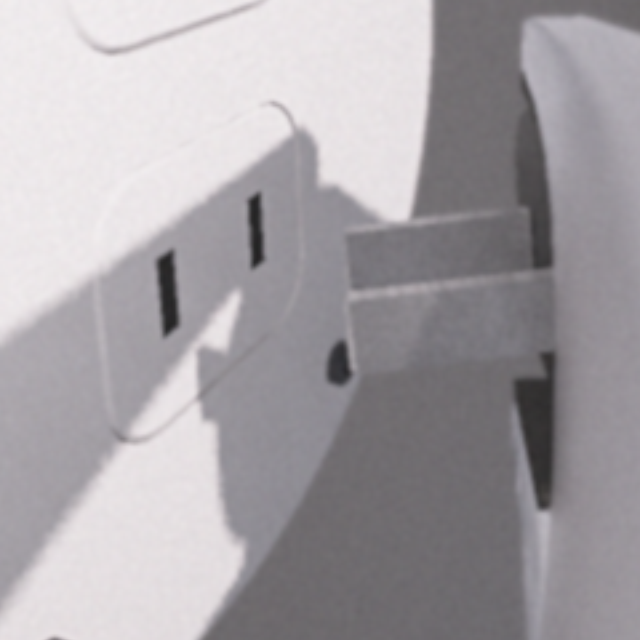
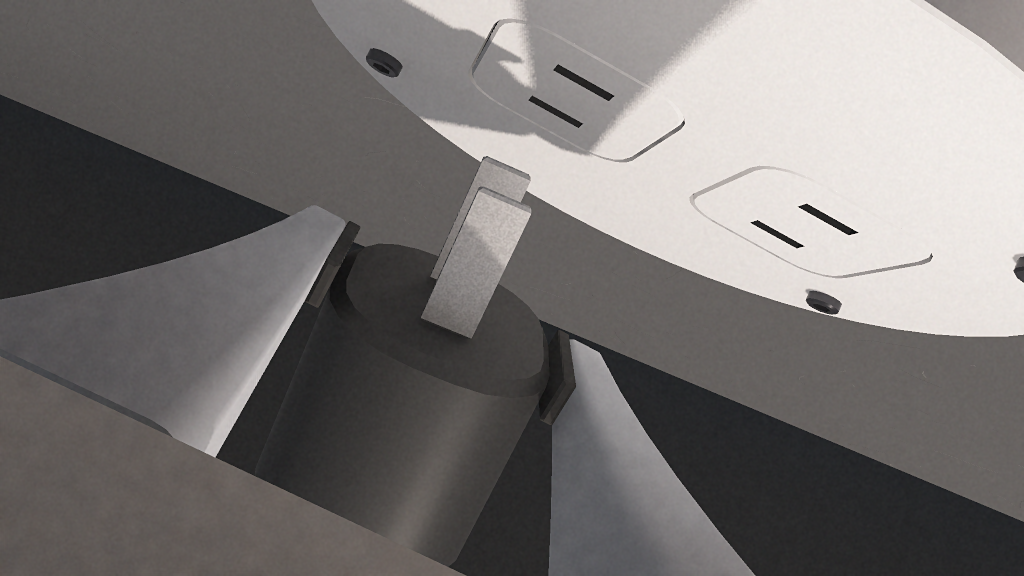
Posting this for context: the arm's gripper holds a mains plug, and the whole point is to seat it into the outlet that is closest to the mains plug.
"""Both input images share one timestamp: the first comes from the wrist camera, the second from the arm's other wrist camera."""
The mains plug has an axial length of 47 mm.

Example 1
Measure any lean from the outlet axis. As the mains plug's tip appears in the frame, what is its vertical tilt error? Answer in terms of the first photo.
Tip tilted down
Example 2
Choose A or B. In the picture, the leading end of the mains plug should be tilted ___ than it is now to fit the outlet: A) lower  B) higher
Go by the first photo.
B
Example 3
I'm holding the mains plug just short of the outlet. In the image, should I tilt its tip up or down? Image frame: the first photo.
Up
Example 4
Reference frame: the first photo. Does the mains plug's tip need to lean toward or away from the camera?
It needs to lean away from the camera.
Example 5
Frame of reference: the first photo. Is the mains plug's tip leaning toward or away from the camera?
It's leaning toward the camera.
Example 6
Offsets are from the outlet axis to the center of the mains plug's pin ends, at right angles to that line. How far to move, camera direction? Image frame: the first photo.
3 mm toward the camera.
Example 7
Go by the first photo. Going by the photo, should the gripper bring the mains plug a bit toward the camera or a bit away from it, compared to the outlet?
A bit toward the camera, 3 mm.
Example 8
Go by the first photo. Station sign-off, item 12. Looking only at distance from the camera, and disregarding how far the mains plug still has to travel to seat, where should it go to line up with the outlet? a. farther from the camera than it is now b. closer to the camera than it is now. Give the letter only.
b
